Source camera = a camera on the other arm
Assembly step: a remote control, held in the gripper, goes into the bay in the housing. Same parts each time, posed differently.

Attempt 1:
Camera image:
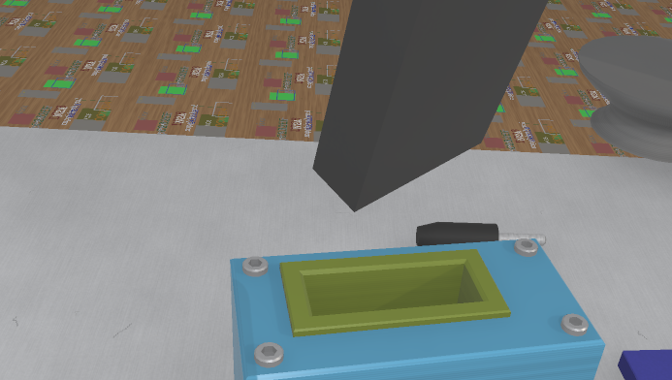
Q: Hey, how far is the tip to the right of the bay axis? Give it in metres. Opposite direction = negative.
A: -0.0018

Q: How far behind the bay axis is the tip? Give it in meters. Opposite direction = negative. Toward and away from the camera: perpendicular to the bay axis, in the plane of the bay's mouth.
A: 0.0055

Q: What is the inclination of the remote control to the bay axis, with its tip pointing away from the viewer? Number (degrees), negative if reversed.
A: 16
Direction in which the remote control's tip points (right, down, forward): [-0.24, 0.60, 0.76]

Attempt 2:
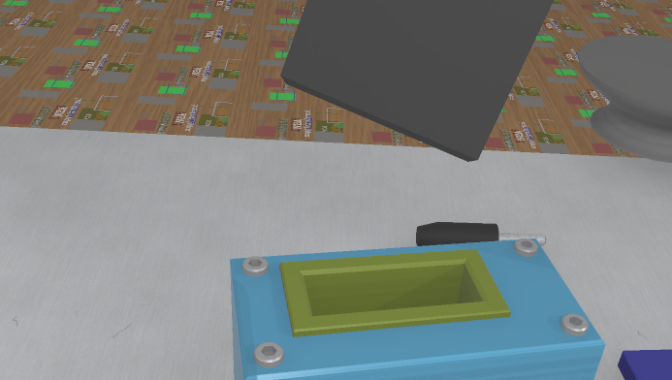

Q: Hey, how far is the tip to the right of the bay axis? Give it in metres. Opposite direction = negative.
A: -0.0063

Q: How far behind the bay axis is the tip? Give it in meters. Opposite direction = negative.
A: -0.0085

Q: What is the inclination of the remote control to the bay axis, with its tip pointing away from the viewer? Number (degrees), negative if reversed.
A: -13
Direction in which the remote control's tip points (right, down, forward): [-0.38, 0.85, 0.35]

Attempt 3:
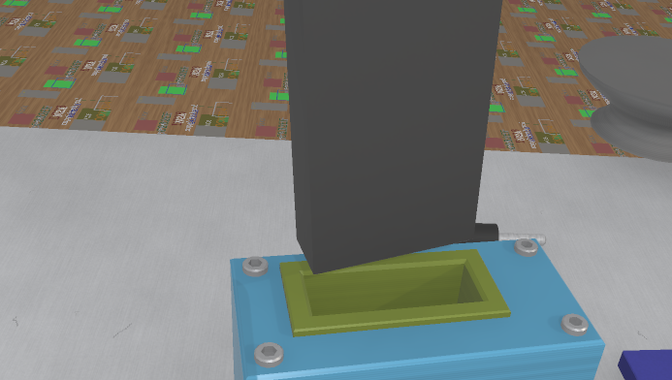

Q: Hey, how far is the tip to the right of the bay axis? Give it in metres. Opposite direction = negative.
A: -0.0029

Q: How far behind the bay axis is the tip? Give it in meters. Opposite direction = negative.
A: 0.0050

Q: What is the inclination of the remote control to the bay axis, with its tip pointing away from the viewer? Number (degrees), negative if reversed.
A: 3
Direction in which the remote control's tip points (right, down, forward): [-0.03, 0.79, 0.61]

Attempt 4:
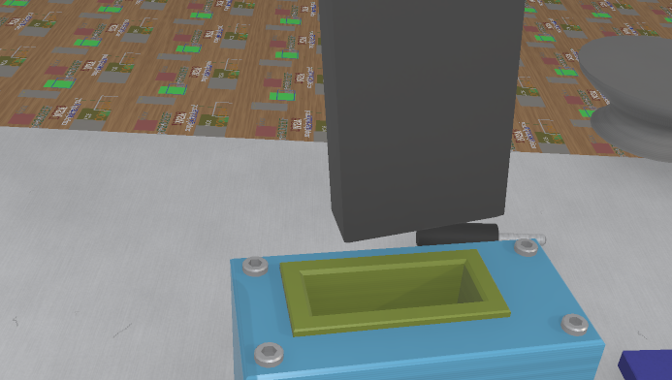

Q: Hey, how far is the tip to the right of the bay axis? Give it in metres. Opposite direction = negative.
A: 0.0035

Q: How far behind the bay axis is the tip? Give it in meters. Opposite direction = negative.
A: 0.0125

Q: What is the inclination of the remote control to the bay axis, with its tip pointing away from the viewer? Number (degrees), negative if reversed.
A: 2
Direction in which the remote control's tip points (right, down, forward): [0.00, 0.81, 0.59]

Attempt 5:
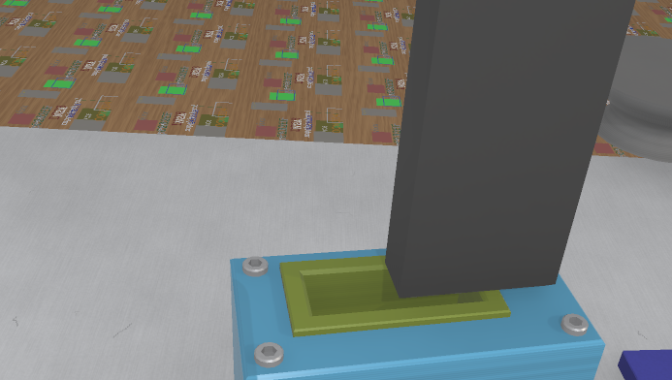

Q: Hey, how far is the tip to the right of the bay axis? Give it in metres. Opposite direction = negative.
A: 0.0172

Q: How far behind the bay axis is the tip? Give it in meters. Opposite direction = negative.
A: 0.0071

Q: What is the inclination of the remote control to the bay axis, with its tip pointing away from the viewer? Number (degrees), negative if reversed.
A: 0
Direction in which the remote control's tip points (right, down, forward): [-0.10, 0.82, 0.57]

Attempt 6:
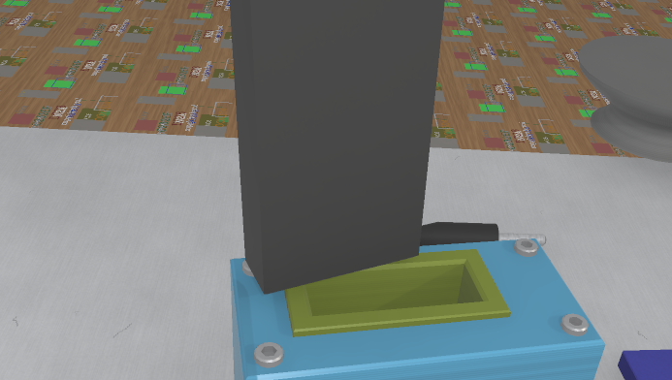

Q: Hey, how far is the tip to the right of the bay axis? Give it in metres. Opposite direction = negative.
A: -0.0144

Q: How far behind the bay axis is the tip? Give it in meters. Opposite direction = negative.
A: 0.0054

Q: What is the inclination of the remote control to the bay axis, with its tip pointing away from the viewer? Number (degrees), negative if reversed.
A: 1
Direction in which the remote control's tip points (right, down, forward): [-0.06, 0.81, 0.58]

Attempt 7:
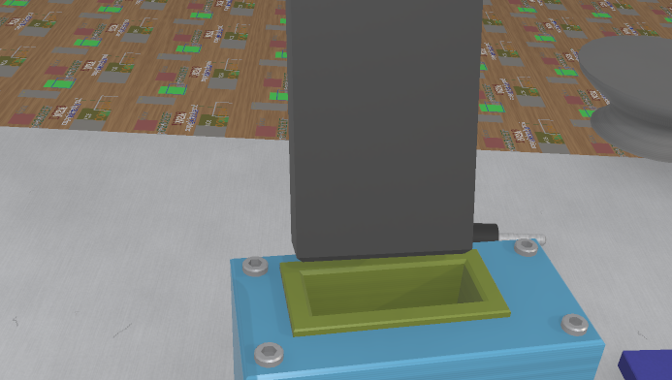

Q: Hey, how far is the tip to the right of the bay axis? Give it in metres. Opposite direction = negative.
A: -0.0037

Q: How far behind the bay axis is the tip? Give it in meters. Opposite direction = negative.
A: -0.0009

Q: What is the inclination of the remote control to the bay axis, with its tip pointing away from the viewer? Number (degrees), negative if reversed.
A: -19
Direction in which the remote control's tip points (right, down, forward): [-0.01, 0.96, 0.27]

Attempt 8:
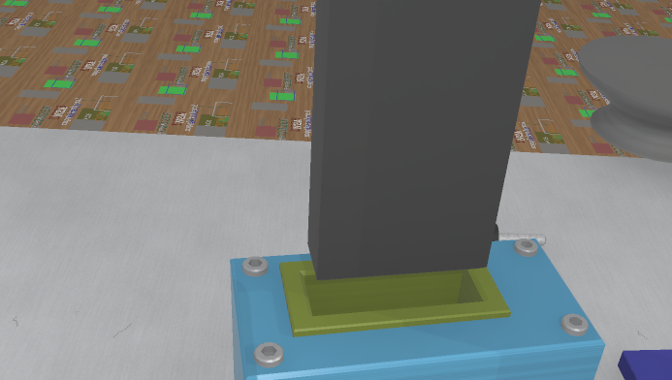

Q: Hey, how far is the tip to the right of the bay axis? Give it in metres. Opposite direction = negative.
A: 0.0000

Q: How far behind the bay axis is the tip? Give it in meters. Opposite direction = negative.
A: 0.0000

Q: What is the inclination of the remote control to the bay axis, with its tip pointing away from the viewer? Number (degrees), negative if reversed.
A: 0
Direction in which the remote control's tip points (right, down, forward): [-0.09, 0.82, 0.57]
